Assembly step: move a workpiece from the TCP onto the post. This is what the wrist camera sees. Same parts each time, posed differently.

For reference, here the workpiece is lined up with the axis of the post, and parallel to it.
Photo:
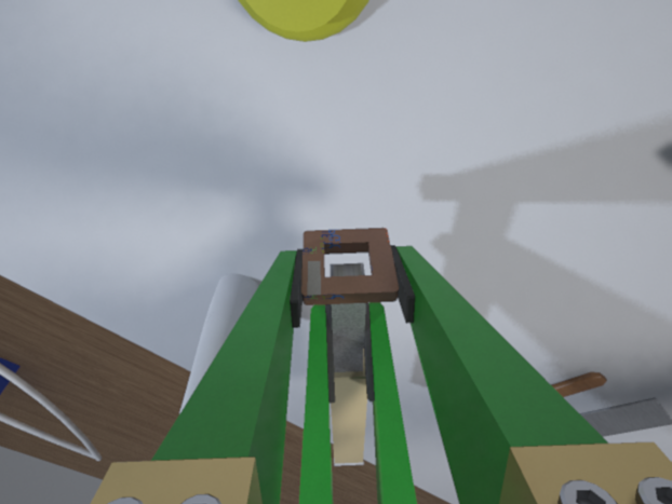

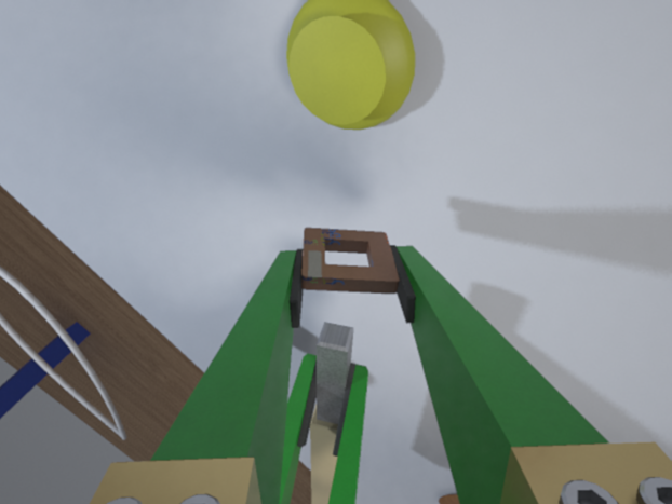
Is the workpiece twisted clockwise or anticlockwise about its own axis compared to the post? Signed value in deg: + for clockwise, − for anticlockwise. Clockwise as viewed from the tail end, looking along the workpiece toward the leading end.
-15
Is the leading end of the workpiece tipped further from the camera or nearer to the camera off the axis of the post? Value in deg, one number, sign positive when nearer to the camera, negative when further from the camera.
+7
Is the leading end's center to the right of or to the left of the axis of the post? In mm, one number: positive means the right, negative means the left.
+2
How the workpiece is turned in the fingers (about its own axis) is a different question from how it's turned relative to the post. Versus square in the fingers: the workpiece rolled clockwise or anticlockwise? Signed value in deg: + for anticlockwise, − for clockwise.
+1
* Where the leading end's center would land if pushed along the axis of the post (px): [342, 328]
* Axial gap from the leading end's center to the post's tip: 31 mm

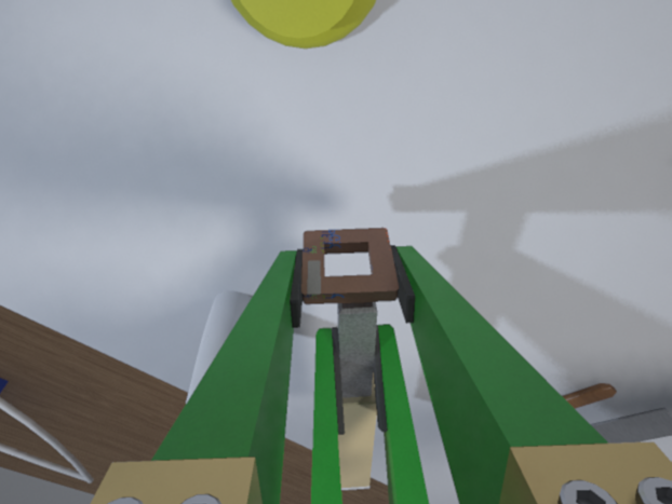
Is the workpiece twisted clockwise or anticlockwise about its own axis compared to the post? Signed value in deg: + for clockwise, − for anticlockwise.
+2
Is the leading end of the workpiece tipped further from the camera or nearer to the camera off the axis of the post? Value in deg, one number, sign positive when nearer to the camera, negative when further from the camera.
0
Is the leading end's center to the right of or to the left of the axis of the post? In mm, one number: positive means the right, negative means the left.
-3
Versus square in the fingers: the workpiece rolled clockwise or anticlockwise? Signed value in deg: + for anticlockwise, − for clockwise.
0
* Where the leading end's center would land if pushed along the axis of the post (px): [347, 269]
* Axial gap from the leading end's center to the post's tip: 0 mm
